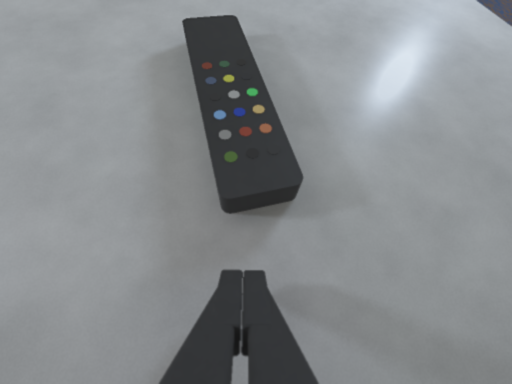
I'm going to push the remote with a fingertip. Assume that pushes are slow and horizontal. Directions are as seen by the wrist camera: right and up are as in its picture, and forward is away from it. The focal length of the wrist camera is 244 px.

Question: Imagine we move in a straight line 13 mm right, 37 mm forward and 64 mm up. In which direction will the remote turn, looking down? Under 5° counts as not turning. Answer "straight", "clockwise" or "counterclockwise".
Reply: counterclockwise

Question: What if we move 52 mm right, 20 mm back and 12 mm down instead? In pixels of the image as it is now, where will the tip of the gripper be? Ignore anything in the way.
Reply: (385, 335)

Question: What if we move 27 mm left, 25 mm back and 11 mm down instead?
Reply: (158, 338)
